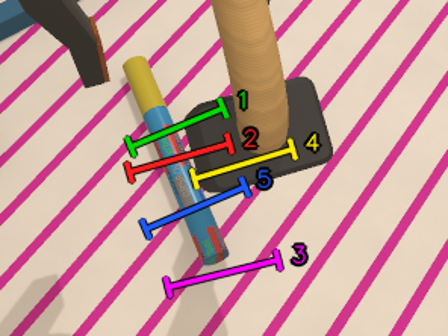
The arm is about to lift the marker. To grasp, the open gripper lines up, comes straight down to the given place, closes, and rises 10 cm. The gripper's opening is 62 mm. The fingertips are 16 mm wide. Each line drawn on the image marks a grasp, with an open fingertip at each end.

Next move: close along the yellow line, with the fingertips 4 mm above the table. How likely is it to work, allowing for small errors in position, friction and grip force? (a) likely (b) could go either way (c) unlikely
c
